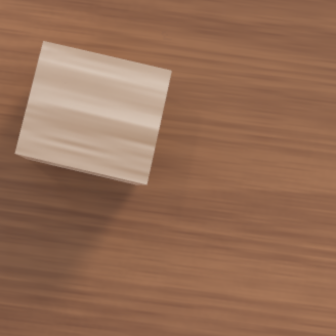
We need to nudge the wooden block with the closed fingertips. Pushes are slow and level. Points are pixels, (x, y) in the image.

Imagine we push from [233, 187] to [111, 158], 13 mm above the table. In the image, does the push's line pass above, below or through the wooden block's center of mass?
Below it

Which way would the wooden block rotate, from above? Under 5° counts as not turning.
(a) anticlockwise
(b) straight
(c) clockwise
c
